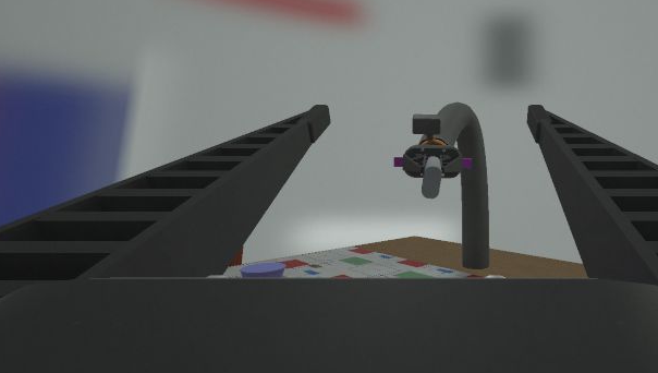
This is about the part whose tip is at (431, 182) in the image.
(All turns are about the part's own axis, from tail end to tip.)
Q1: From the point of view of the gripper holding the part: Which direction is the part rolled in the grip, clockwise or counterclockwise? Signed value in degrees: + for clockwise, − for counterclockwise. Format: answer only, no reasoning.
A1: -7
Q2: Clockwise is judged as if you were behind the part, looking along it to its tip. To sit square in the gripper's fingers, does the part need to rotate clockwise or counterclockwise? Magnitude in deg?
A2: 7° clockwise
